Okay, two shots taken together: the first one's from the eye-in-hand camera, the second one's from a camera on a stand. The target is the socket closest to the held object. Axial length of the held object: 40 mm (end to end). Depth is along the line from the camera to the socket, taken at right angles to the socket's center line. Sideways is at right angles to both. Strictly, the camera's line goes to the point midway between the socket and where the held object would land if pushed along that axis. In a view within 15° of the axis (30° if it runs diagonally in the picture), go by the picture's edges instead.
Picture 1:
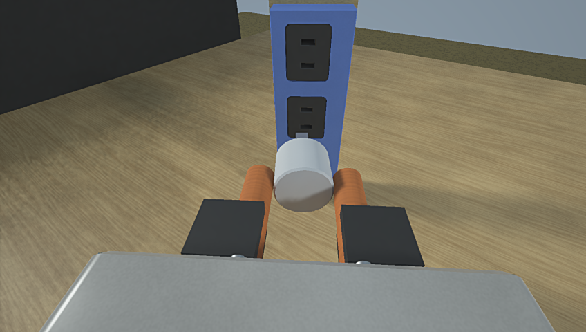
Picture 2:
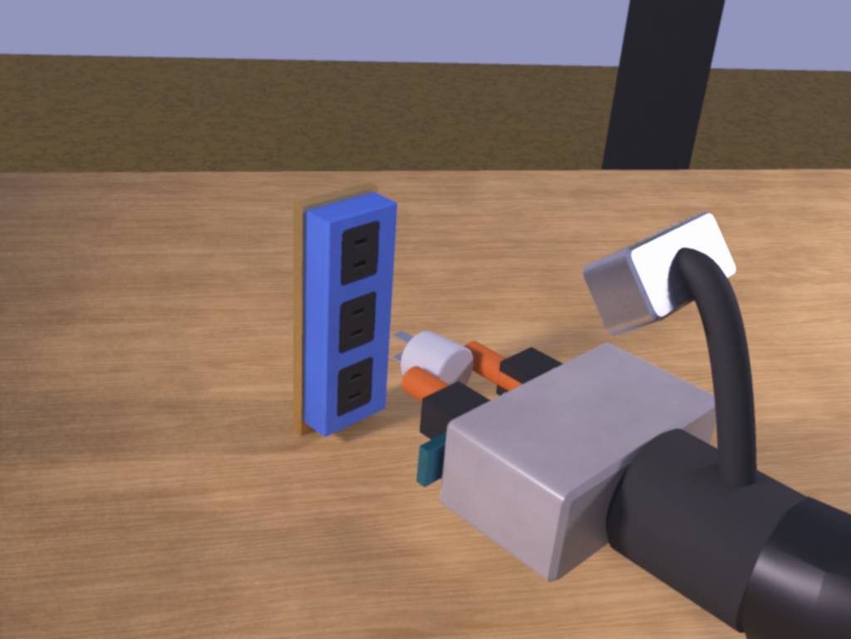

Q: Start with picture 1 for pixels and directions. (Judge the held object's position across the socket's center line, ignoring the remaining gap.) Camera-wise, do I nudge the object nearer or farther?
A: farther

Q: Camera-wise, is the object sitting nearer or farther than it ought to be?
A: nearer

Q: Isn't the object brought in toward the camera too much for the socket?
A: Yes

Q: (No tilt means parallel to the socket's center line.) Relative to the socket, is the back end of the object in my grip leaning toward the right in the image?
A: Yes

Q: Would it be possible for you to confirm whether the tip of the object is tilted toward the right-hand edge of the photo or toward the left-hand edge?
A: It is tilted toward the left-hand edge.

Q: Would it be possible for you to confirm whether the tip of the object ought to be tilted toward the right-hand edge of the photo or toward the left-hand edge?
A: It ought to be tilted toward the right-hand edge.

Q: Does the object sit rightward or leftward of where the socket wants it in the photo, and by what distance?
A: Leftward, 2.3 mm

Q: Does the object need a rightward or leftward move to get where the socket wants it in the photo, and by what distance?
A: Rightward, 2.3 mm

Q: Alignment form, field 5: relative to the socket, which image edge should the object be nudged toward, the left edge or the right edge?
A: Right edge

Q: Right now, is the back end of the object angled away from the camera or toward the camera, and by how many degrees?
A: Toward the camera, 3 degrees

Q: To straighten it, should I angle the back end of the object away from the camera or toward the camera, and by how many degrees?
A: Away from the camera, 3 degrees
